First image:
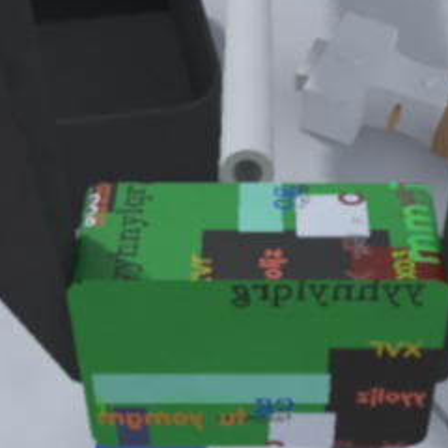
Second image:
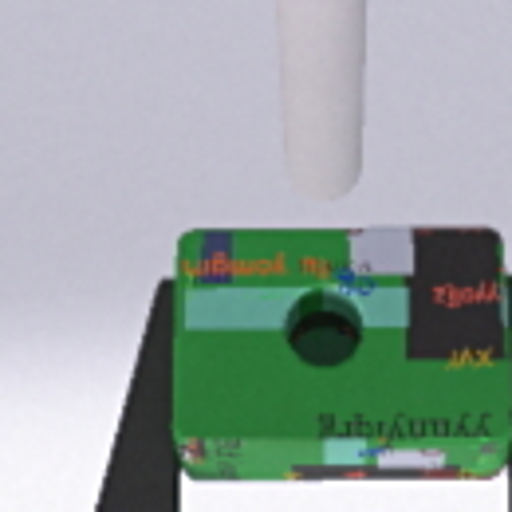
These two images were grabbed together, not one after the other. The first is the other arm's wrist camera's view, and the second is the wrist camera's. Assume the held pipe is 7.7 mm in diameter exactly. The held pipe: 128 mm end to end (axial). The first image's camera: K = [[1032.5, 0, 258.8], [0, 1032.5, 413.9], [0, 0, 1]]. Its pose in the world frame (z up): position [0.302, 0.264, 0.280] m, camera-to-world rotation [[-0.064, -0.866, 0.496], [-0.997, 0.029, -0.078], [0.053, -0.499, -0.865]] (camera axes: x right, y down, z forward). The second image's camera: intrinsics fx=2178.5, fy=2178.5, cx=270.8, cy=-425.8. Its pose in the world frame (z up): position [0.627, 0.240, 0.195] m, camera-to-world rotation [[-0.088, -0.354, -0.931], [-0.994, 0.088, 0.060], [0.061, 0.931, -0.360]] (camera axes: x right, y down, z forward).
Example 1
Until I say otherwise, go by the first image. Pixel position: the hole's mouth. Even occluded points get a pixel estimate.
[242, 272]
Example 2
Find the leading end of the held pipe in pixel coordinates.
[247, 172]
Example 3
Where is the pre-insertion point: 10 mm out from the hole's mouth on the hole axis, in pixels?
[243, 220]
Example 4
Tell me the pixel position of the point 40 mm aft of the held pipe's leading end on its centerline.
[249, 30]
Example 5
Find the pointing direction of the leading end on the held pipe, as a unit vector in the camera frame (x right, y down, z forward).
[0.00, 0.75, -0.66]
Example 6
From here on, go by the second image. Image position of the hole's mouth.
[324, 325]
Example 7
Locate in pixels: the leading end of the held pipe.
[323, 163]
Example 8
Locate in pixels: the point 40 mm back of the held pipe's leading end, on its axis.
[321, 15]
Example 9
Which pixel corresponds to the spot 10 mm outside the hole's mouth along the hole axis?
[323, 298]
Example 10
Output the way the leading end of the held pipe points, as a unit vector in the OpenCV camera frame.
[0.03, 0.54, 0.84]
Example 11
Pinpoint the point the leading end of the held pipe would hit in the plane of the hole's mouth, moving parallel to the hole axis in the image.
[325, 261]
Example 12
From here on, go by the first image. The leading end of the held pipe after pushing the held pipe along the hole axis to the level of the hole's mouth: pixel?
[245, 319]
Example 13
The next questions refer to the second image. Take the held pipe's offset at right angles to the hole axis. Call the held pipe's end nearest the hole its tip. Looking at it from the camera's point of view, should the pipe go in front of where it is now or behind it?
front
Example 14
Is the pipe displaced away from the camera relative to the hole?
Yes
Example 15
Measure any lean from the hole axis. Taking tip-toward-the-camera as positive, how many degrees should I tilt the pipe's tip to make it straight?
2 degrees
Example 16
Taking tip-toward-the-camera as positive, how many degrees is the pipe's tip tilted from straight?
-2 degrees
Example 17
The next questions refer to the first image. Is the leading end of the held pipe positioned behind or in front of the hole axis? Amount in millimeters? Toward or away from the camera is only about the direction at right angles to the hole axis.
Behind, 7.1 mm
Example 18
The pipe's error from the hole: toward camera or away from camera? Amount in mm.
Away from camera, 7.1 mm.
